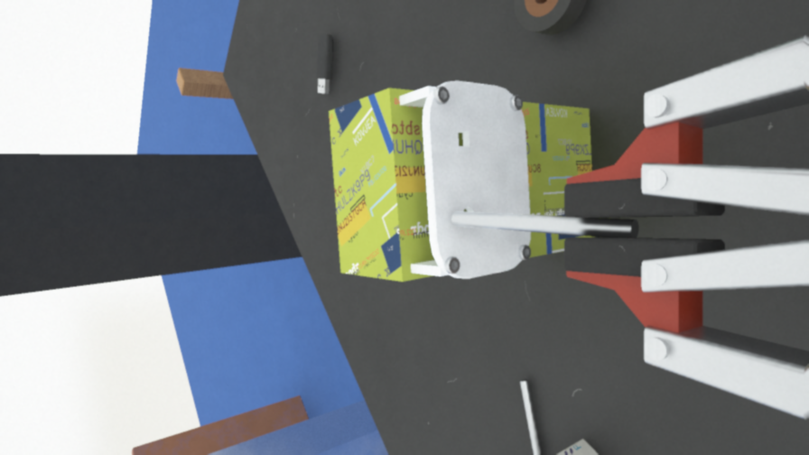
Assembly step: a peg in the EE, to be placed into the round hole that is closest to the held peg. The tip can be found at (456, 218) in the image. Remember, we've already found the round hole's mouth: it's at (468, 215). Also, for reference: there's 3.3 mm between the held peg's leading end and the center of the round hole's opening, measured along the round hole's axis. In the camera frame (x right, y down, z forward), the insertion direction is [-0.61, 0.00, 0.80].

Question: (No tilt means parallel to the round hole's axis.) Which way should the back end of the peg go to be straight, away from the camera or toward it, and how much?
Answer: Toward the camera, 7 degrees.
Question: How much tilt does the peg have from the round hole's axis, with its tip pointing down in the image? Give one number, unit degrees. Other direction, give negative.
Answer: -4
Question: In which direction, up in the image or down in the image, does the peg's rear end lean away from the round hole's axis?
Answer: Down
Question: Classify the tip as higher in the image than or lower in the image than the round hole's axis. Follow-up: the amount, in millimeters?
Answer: Lower, 1.0 mm
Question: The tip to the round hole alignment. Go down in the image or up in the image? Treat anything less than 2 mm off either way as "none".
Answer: none
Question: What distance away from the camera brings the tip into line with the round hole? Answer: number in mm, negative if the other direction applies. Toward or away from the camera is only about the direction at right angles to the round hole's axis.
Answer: 8.5
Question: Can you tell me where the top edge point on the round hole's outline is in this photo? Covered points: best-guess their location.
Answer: (468, 207)
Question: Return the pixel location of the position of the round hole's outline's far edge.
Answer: (474, 215)
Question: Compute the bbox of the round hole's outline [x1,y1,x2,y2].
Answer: [462, 207, 474, 223]
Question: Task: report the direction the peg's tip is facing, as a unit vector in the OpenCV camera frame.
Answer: [-0.70, -0.06, 0.72]
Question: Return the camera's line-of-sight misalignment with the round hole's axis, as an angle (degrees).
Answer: 45°
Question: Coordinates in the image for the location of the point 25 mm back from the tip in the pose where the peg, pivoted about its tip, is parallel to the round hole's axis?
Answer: (520, 217)
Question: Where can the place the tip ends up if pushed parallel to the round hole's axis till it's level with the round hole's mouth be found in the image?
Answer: (449, 218)
